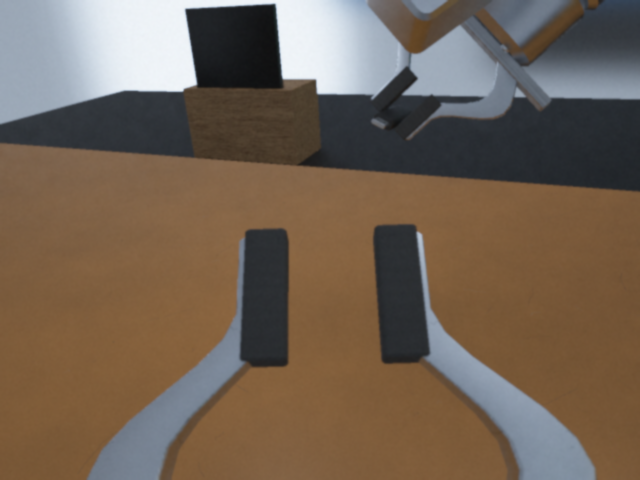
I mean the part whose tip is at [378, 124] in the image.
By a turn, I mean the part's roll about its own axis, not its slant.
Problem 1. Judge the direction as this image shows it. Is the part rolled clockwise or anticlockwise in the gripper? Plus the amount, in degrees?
19.7° anticlockwise

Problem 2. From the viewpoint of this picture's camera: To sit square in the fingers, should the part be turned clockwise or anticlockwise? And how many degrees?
19.7° clockwise

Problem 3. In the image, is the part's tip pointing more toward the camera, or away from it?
toward
